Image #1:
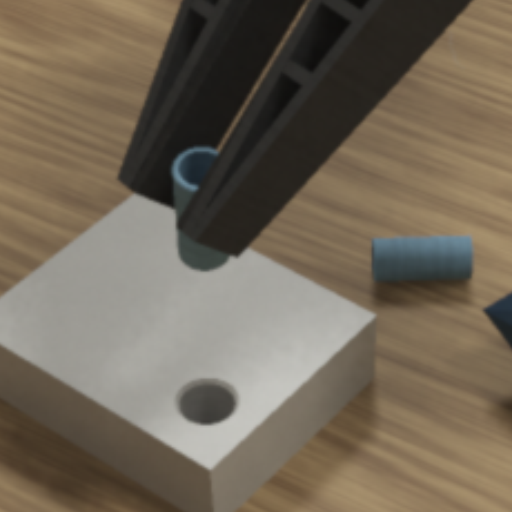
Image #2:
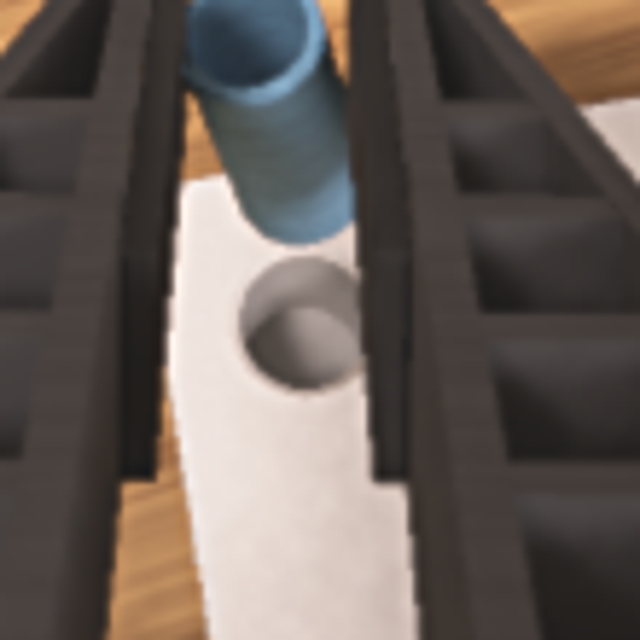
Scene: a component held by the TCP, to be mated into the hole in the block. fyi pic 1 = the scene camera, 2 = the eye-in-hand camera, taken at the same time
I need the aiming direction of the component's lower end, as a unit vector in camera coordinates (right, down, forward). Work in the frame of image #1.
[-0.04, 0.48, 0.88]
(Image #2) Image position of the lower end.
(302, 180)
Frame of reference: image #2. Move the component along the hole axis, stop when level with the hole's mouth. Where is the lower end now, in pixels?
(294, 337)
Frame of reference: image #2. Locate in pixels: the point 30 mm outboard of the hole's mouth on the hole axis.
(312, 191)
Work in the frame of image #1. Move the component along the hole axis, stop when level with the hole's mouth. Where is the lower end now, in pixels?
(216, 399)
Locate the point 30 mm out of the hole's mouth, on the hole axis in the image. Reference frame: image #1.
(197, 280)
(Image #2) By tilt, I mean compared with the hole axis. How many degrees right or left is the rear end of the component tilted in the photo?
10.0° left.
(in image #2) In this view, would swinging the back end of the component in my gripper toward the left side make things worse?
Yes
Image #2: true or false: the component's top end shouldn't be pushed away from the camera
true
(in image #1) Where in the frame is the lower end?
(204, 249)
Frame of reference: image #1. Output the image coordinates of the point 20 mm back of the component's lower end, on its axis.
(201, 171)
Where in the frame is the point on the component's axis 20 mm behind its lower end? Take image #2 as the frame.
(250, 37)
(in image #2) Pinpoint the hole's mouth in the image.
(304, 318)
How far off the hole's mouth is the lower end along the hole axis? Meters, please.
0.0367 m
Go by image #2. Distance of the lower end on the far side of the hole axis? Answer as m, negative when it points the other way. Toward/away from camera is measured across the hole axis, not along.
-0.0015
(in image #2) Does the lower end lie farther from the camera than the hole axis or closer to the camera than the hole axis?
Closer
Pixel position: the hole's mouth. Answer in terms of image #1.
(207, 401)
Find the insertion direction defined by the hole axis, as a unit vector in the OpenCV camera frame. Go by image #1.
[0.00, 0.64, 0.77]
